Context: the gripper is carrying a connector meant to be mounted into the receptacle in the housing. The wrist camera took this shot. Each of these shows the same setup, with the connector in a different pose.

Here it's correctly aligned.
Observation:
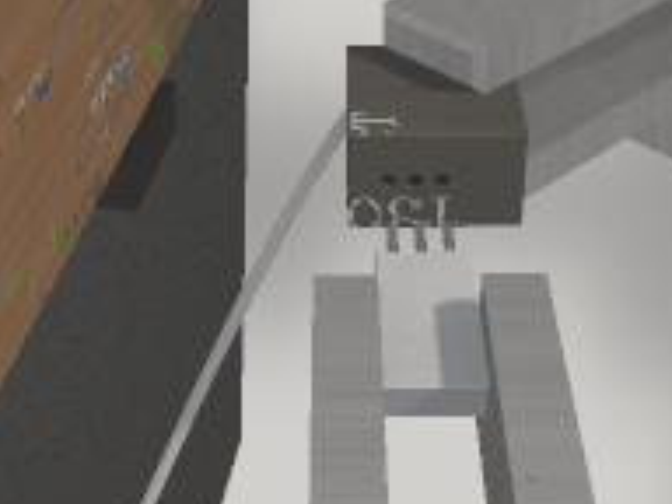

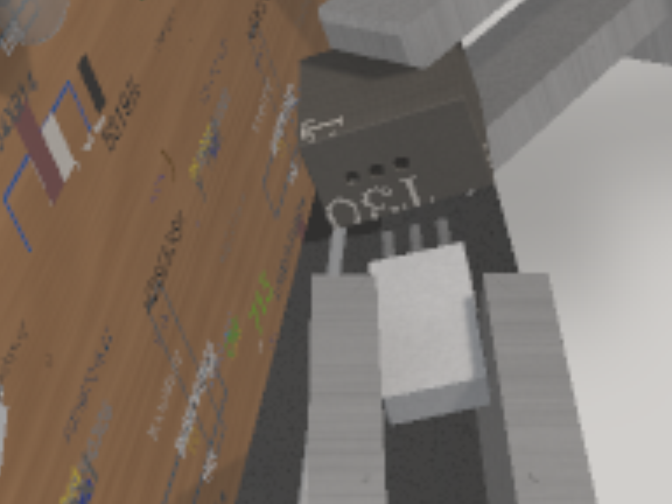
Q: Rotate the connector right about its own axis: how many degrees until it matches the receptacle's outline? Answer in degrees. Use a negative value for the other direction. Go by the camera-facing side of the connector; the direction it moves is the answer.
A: -5
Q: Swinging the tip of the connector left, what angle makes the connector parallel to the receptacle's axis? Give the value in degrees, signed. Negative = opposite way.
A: -2
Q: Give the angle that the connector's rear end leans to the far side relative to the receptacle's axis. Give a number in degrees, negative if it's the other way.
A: -1
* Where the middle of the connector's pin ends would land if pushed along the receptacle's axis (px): (409, 163)
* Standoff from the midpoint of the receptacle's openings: 15.3 mm

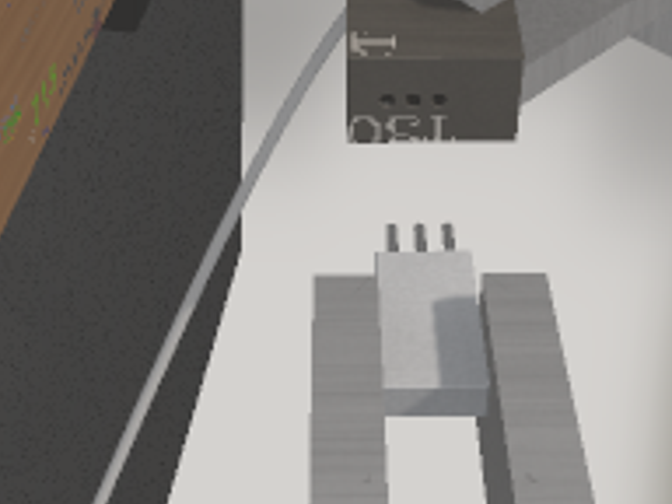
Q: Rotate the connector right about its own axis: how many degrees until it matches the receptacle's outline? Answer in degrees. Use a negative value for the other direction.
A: 0
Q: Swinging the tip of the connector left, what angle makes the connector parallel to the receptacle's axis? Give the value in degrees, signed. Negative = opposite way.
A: -1
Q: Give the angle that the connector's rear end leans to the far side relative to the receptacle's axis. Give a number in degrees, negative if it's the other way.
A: -7
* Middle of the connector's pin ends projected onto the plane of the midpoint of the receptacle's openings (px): (411, 122)
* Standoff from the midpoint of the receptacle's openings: 21.3 mm

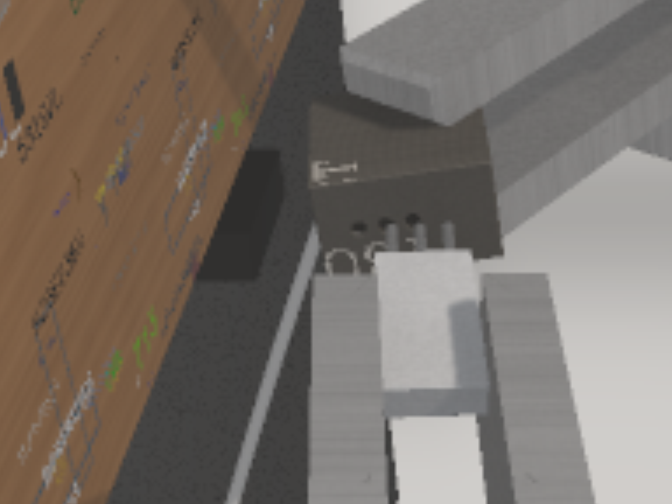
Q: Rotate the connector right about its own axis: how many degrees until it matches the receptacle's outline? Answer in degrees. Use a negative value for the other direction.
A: -7
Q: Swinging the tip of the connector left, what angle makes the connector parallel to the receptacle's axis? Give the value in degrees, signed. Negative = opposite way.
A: 0
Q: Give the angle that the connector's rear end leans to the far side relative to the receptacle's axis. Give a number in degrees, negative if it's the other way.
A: 2
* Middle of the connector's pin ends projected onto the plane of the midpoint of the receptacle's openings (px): (418, 211)
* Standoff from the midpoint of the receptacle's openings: 3.8 mm

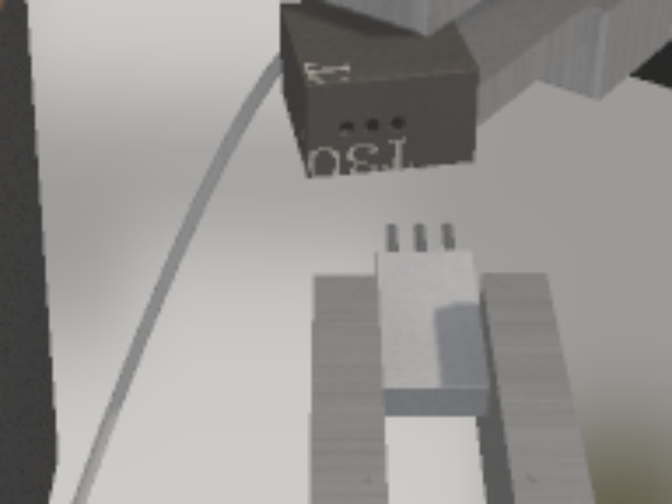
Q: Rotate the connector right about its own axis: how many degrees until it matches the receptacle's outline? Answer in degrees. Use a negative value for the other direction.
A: 0
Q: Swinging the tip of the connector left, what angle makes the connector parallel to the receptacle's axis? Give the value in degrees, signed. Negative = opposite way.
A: 9
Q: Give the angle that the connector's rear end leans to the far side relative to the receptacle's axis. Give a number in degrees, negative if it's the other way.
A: -3
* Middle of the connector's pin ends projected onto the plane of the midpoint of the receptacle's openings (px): (390, 153)
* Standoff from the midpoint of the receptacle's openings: 17.8 mm

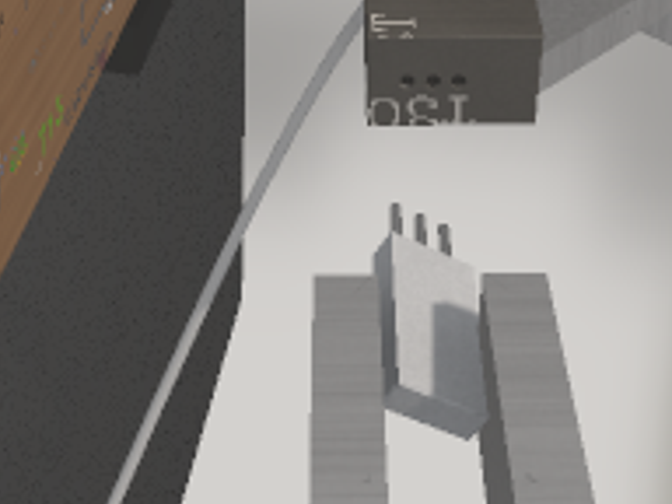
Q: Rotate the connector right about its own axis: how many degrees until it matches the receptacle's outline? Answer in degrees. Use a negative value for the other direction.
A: -30
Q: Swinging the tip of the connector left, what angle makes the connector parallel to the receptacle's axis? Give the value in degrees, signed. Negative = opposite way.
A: 0
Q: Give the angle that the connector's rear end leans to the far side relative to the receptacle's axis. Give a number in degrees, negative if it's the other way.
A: 0
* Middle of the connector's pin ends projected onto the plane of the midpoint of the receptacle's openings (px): (411, 107)
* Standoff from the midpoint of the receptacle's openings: 23.5 mm

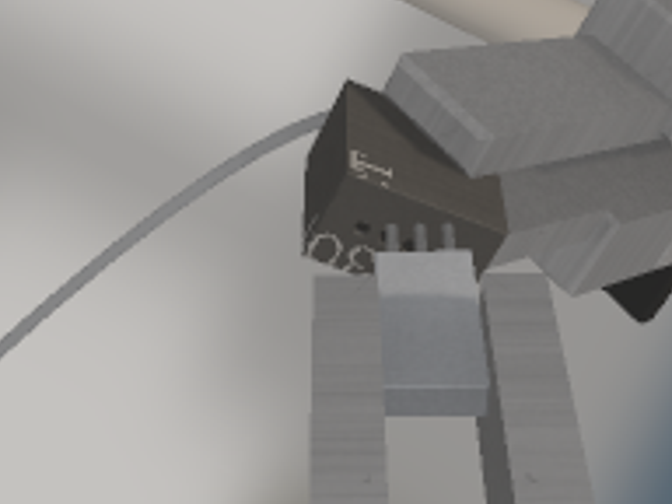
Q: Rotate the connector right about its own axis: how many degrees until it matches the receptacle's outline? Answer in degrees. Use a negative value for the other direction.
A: 25
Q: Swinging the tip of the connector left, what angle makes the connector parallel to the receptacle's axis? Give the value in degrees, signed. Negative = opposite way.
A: 0
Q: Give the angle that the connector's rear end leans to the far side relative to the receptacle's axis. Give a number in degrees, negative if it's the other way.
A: 0
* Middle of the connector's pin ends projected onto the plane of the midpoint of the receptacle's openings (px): (416, 196)
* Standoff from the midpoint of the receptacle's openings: 6.9 mm
